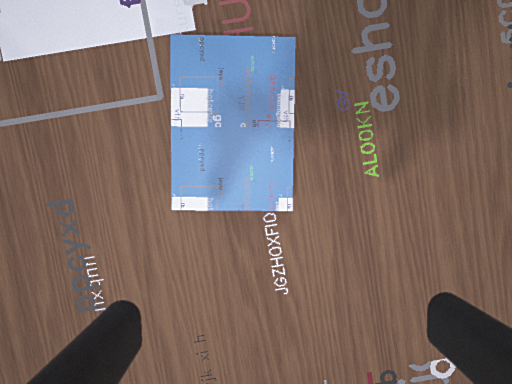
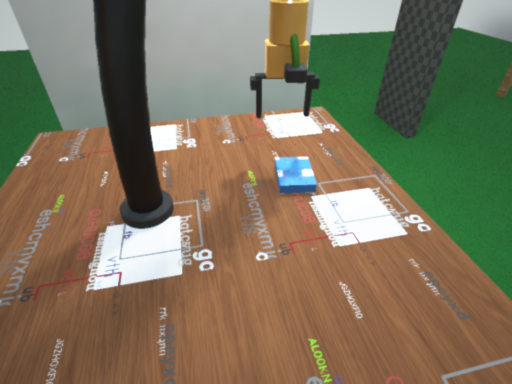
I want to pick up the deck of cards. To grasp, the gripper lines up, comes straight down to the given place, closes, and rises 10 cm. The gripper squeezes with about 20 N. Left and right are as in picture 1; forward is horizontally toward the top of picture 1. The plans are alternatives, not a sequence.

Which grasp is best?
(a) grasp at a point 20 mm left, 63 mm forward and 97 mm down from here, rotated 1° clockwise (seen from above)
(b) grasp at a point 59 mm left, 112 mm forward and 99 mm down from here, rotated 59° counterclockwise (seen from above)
(a)

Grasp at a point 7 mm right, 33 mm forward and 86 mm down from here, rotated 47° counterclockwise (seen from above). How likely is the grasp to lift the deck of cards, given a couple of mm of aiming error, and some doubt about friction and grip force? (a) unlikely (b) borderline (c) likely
a

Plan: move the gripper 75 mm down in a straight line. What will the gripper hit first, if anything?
Nothing

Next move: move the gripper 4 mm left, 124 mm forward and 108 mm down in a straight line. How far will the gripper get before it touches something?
About 130 mm

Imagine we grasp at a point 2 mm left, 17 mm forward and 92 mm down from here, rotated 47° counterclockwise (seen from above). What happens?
It slips out as the fingers close.

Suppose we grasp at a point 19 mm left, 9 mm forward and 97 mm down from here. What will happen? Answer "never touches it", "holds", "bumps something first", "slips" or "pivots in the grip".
never touches it

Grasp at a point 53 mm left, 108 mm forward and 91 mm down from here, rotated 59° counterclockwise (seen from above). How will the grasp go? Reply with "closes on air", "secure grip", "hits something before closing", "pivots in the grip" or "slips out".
slips out

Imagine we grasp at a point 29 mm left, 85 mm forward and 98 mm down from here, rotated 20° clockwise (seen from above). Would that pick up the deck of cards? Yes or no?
No

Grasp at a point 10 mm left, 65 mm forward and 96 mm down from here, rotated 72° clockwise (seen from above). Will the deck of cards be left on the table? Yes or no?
Yes

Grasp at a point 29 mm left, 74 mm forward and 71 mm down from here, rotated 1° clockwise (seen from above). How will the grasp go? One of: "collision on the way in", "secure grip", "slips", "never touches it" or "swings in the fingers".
never touches it

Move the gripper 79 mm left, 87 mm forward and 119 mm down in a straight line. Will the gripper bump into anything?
Yes
